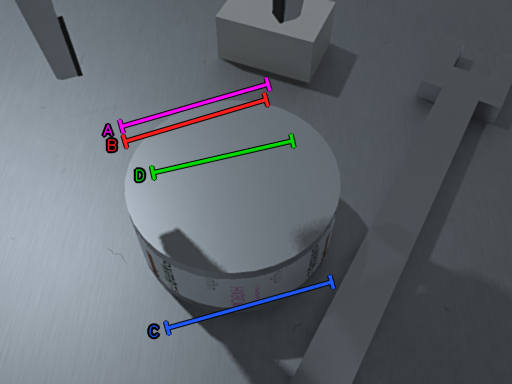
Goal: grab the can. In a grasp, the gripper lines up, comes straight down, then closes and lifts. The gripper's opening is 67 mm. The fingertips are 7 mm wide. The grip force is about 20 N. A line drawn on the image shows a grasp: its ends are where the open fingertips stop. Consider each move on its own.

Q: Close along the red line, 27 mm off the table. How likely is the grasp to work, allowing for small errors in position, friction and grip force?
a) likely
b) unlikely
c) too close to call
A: b

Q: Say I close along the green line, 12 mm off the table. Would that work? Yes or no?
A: No
